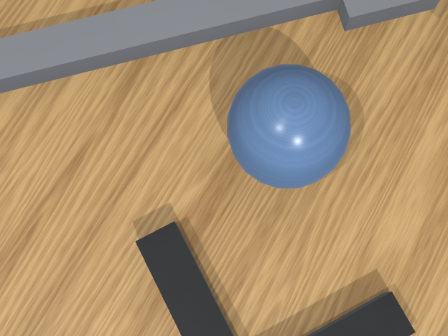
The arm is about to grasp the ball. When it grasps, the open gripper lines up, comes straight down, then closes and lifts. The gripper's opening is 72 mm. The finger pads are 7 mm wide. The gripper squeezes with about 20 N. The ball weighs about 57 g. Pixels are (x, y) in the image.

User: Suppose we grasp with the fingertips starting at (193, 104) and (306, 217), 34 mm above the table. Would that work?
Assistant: No
